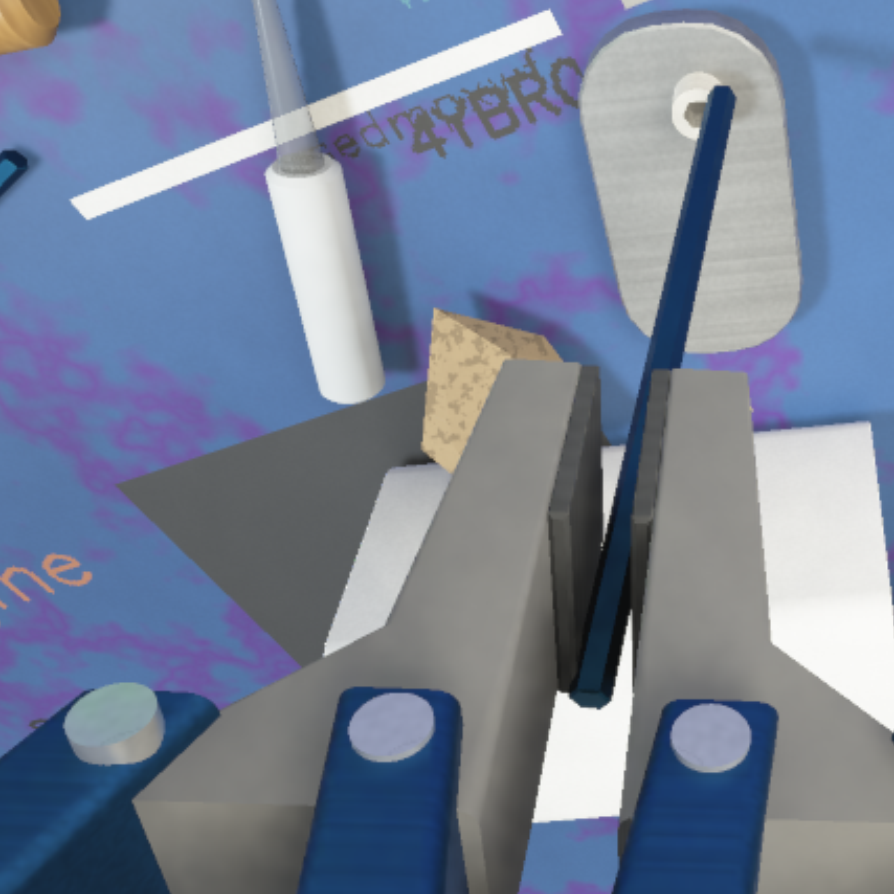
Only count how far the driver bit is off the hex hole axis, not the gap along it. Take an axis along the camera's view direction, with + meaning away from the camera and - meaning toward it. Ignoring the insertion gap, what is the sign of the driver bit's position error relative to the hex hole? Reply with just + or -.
-

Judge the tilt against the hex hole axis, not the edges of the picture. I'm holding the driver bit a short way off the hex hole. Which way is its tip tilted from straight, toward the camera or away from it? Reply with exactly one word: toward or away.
toward

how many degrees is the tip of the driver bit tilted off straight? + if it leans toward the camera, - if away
+11°

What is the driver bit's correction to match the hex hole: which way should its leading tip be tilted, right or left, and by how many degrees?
Left, 6 degrees

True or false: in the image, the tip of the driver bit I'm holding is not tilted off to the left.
True

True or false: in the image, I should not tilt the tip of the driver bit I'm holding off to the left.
False

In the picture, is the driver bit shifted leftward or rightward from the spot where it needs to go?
It's shifted rightward.

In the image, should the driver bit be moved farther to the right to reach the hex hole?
No

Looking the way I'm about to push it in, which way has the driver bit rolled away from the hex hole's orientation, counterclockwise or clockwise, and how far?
Clockwise, 10°.
